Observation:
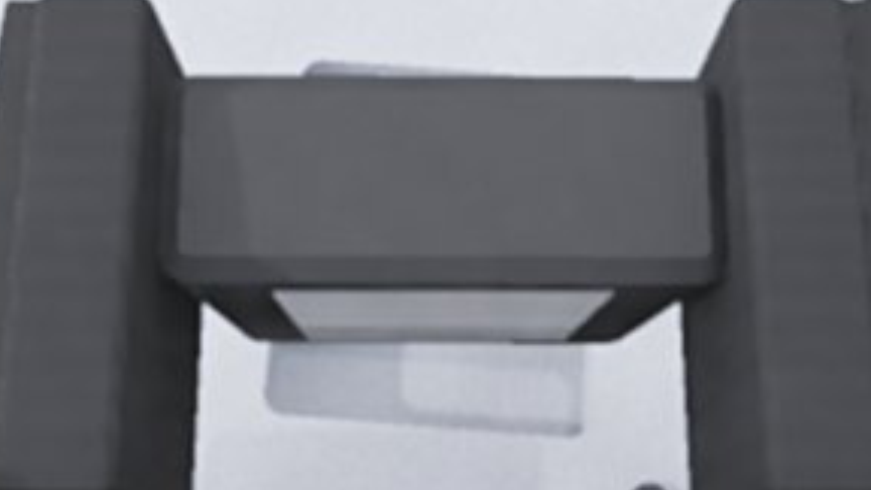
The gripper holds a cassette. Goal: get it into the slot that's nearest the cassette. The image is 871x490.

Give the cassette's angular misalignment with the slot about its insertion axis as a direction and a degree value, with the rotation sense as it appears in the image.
anticlockwise 5 deg

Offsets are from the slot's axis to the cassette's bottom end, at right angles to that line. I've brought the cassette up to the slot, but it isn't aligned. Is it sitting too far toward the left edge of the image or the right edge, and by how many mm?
The right edge, 0.7 mm

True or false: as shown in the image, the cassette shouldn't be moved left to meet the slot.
False

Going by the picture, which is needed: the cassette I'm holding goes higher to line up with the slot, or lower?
lower

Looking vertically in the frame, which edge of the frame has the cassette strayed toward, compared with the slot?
The top edge

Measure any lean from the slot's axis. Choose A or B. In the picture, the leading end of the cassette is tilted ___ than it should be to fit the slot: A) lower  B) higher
B
